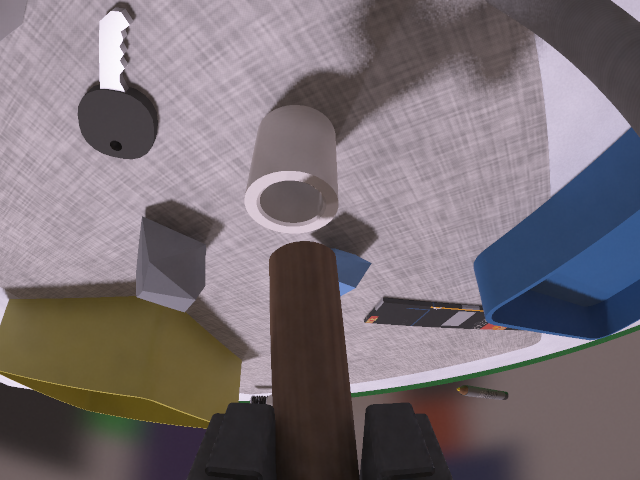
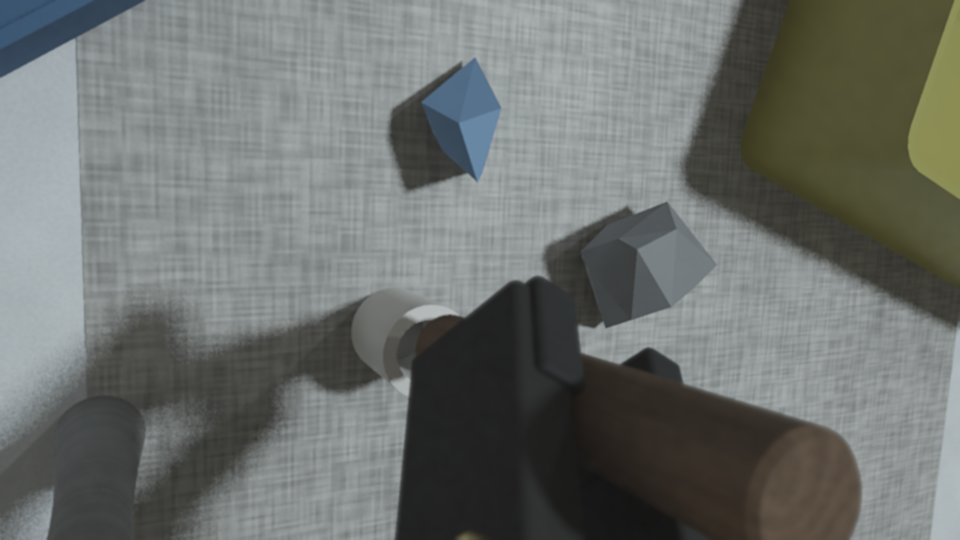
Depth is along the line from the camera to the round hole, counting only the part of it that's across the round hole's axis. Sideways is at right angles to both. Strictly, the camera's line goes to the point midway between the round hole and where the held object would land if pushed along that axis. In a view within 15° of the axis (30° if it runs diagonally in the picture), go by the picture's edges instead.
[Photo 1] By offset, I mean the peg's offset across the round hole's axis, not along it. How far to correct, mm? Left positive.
3 mm

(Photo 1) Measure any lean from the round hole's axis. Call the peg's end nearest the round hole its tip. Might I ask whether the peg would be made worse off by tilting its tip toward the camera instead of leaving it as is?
Yes

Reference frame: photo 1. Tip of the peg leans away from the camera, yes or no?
No

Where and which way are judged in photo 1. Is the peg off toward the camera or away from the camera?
away from the camera

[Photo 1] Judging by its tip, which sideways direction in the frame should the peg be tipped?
Right

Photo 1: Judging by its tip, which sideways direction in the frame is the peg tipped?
Left
